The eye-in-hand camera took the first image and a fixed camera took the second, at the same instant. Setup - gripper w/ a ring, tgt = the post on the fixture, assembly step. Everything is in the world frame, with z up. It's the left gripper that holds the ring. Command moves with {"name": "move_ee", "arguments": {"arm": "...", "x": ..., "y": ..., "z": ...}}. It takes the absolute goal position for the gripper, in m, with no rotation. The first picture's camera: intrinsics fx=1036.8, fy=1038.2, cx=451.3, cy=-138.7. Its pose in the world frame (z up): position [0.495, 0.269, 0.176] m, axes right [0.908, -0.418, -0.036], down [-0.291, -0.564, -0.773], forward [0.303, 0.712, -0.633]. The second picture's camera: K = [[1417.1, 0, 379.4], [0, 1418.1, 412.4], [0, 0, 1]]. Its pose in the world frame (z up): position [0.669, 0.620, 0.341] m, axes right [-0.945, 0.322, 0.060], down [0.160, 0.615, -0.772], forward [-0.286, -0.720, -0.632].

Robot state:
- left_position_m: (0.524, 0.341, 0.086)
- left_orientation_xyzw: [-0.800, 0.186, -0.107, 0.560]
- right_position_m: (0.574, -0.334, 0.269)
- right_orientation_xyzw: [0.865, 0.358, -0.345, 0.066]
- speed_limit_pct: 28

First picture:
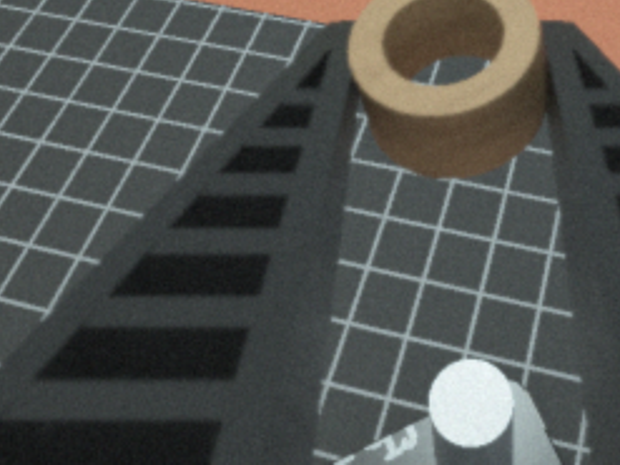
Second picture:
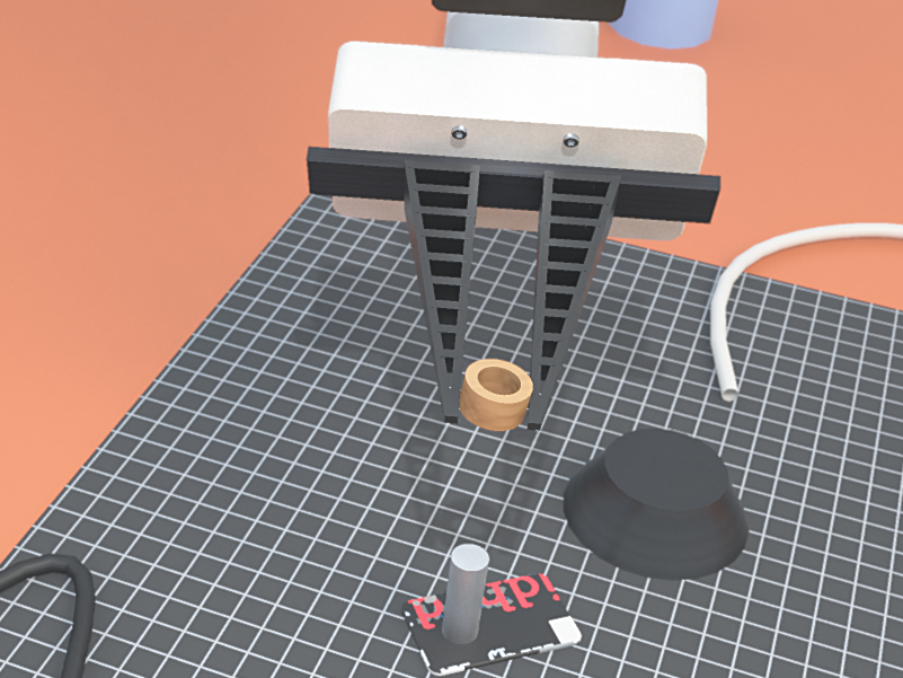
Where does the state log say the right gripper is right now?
(0.574, -0.334, 0.269)
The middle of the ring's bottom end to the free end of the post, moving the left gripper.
{"name": "move_ee", "arguments": {"arm": "left", "x": 0.522, "y": 0.338, "z": 0.022}}
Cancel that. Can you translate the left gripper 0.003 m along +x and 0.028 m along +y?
{"name": "move_ee", "arguments": {"arm": "left", "x": 0.527, "y": 0.369, "z": 0.086}}
